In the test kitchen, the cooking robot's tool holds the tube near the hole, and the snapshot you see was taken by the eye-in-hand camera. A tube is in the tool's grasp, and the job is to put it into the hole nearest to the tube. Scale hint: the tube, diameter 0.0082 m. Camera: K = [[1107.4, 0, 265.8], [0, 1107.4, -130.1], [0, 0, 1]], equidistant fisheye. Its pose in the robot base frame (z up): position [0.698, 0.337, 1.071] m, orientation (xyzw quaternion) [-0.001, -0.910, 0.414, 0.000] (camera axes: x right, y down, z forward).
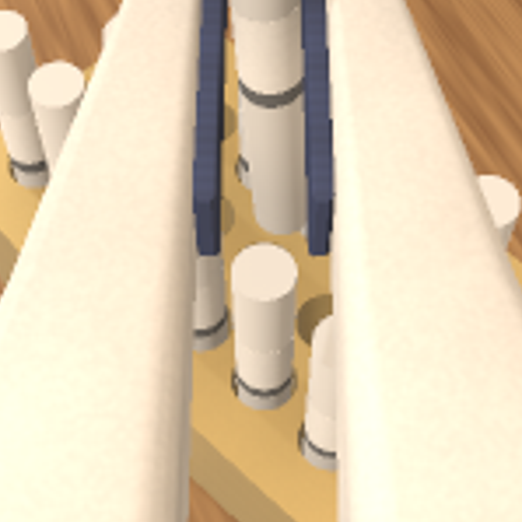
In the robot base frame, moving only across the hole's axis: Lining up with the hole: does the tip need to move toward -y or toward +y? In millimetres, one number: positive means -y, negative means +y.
-0.1
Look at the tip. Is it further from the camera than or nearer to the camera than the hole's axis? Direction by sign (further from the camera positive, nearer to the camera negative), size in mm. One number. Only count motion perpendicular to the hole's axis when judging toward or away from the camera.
+0.1
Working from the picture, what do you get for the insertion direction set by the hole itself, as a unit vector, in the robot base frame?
[0.00, 0.00, -1.00]
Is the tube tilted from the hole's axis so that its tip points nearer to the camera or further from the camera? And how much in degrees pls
0.2° further
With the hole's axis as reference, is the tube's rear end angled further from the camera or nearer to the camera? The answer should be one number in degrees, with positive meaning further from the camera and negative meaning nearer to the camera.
-0.2
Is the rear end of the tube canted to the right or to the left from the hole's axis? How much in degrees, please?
2.9° left
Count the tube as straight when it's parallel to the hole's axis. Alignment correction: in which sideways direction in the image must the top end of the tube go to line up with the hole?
Right
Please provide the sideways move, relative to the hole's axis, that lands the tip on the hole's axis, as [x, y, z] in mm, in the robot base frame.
[2.6, 0.1, 0.0]
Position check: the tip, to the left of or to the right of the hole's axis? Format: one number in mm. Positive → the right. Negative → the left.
+2.6
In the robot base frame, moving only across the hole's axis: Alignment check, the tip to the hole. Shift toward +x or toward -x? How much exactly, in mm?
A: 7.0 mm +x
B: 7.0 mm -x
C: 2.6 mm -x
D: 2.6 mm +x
D
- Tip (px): [282, 214]
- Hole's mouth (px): [264, 268]
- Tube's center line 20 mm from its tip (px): [276, 137]
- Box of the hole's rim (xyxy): [233, 242, 295, 295]
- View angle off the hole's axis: 28.4°
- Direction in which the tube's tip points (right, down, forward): [0.05, 0.75, 0.66]
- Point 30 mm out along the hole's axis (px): [264, 165]
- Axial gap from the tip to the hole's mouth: 16.9 mm
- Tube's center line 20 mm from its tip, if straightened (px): [284, 136]
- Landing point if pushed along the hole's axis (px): [281, 268]
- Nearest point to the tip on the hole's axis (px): [264, 214]
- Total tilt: 2.9°
